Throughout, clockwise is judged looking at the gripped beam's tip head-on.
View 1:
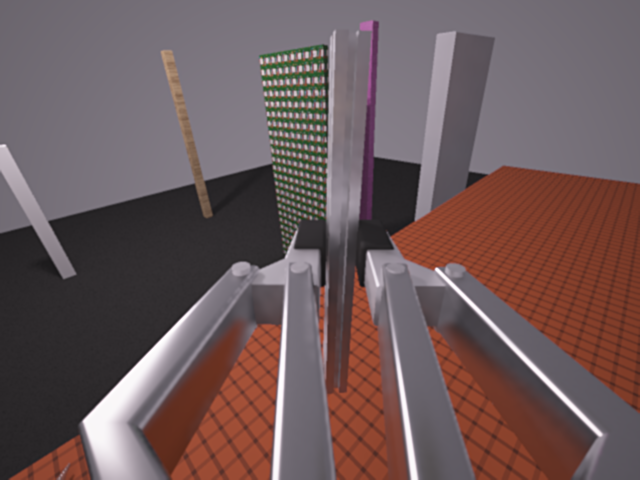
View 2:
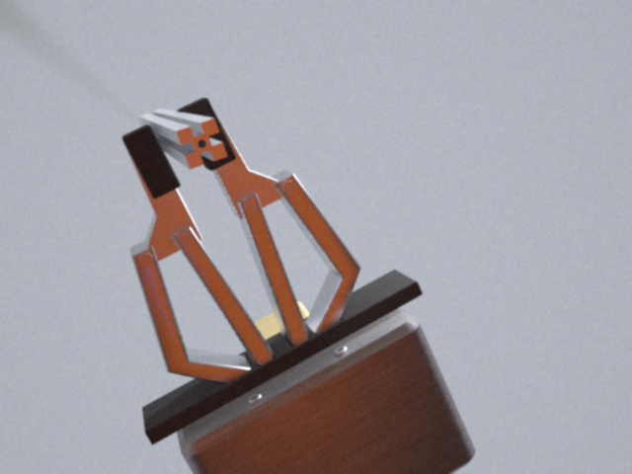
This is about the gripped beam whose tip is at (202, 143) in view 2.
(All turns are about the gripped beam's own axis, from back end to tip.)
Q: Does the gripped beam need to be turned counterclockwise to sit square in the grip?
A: yes
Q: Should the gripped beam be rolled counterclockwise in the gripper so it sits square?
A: yes
